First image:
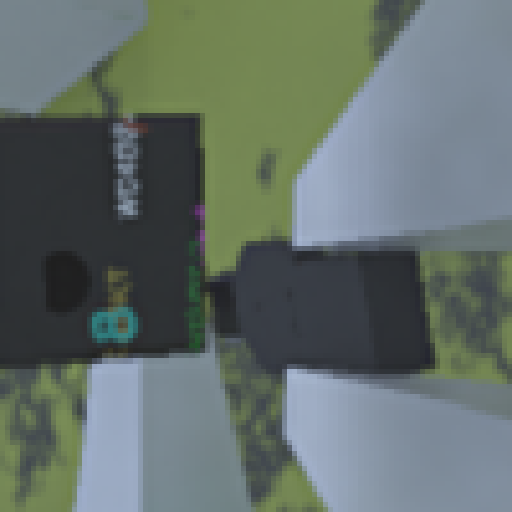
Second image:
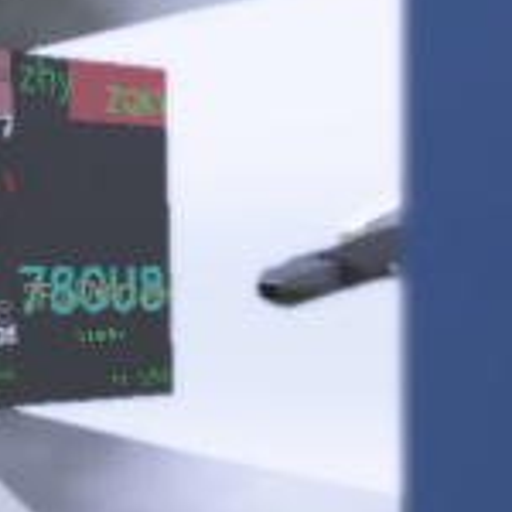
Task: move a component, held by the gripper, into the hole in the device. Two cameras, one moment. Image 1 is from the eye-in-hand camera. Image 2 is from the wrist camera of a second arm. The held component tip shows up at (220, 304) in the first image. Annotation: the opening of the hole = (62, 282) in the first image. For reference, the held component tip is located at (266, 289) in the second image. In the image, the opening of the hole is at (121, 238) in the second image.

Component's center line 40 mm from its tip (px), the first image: (370, 311)
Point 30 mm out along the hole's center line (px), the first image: (178, 301)
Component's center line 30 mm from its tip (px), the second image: (387, 253)
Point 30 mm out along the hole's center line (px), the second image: (281, 240)
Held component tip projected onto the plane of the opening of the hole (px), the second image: (129, 292)
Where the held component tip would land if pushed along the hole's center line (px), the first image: (117, 288)
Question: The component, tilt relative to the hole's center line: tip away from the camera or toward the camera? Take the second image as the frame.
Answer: Toward
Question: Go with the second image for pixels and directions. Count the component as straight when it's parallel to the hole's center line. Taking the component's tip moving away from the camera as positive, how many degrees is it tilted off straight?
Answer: -4°
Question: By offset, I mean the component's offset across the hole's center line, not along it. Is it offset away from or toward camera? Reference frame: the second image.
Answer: Toward
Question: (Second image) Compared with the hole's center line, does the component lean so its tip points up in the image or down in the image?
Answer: Down
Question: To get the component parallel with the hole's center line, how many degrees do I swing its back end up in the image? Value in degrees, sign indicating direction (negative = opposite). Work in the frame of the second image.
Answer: -10
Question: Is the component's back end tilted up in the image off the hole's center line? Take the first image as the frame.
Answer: Yes
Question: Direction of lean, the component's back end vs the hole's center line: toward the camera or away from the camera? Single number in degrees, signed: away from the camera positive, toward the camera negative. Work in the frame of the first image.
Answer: -10
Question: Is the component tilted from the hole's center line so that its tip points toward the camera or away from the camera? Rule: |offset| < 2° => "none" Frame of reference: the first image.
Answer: Away
